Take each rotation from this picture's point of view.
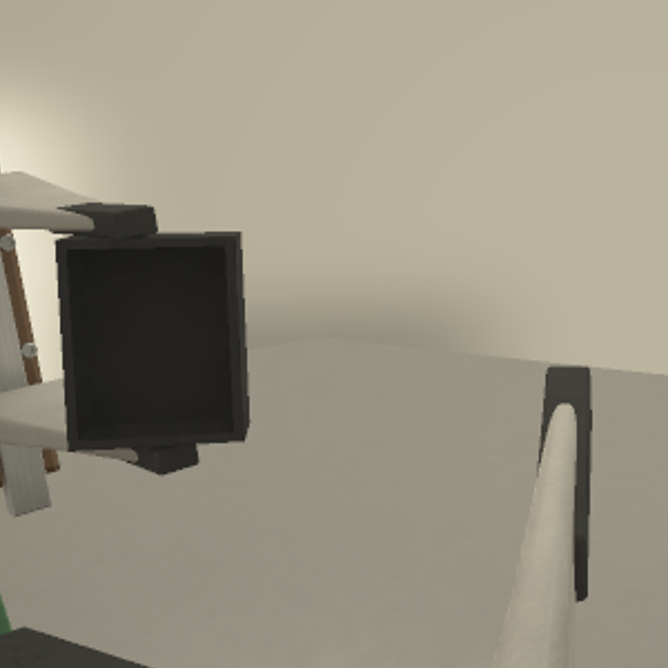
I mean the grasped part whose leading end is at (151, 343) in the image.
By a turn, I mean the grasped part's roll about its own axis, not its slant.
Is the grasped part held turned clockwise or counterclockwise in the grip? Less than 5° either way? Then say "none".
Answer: Clockwise
